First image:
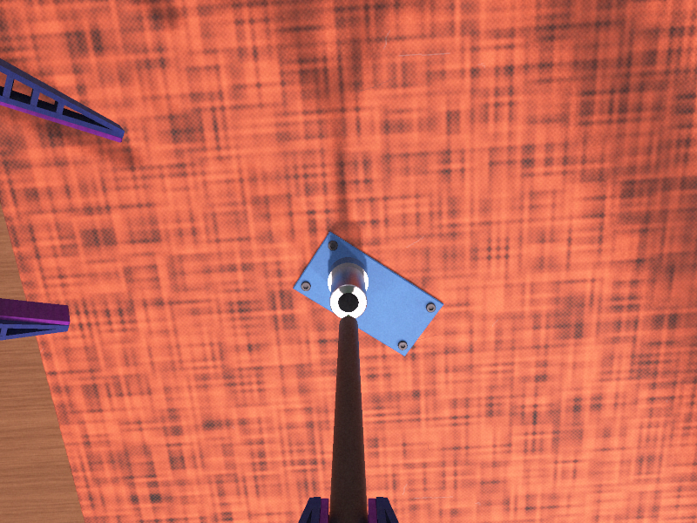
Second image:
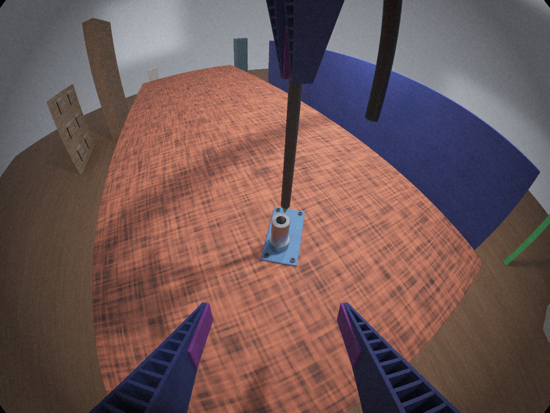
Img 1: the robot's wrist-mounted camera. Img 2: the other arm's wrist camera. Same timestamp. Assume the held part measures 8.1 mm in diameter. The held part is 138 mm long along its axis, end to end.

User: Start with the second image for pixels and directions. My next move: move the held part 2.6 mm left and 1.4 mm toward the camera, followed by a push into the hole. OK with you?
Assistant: Yes. It's already straight, so go ahead.
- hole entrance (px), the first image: (348,302)
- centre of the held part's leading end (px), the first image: (348,315)
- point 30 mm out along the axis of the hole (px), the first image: (348,328)
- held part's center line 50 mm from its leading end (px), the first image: (348,367)
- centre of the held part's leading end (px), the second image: (284,213)
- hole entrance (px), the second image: (281,220)
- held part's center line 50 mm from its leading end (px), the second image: (288,169)
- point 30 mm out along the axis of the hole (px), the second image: (283,197)
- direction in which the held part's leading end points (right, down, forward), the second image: [-0.03, 0.67, 0.74]
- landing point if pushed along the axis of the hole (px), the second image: (283,219)
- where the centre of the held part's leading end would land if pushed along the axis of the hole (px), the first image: (348,308)
